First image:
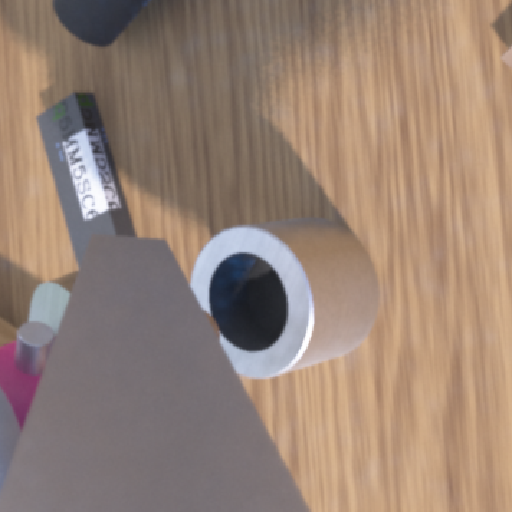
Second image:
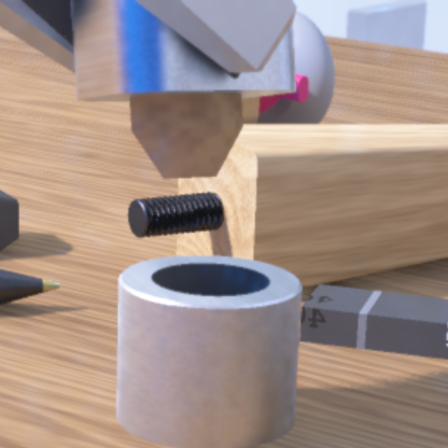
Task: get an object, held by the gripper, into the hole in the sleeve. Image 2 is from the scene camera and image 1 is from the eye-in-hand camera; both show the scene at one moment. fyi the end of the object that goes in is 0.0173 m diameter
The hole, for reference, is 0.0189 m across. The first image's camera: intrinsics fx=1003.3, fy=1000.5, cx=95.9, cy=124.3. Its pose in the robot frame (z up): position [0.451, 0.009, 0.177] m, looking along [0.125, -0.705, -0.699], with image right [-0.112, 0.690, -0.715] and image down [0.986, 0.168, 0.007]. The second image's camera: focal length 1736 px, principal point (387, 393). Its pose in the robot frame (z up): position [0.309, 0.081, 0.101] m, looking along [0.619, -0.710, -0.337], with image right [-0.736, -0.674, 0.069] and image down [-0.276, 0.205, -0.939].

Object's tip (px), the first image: (203, 330)
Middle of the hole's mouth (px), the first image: (247, 302)
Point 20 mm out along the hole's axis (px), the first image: (177, 316)
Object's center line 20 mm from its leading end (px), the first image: (116, 370)
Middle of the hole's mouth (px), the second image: (210, 279)
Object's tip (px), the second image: (190, 177)
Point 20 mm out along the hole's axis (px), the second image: (215, 155)
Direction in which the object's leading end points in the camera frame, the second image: [0.04, 0.99, 0.13]
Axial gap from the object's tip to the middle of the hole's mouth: 16.4 mm
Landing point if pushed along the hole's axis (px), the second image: (186, 279)
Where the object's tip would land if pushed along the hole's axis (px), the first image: (259, 317)
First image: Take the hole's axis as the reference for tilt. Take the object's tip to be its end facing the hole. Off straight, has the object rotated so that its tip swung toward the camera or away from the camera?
Toward the camera
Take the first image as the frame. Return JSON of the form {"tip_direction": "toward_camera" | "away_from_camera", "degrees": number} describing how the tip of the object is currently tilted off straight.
{"tip_direction": "toward_camera", "degrees": 10.5}
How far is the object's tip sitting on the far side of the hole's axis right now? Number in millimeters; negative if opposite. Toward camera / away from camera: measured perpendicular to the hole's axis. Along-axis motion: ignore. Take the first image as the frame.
-2.0
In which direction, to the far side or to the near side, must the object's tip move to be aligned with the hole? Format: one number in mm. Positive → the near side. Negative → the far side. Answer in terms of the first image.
-2.0
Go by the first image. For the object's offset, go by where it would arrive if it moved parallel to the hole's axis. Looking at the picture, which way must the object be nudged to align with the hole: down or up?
Up
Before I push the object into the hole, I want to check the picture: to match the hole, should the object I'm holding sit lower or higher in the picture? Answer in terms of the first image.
higher
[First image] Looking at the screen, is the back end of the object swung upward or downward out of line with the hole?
downward
